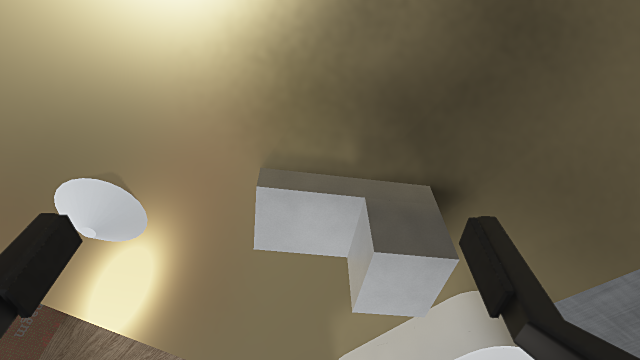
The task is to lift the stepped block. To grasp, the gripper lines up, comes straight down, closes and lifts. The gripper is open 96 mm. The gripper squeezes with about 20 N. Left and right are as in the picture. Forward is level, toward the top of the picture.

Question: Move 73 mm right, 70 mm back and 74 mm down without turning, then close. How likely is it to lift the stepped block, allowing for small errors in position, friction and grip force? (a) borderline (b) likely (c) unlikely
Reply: b
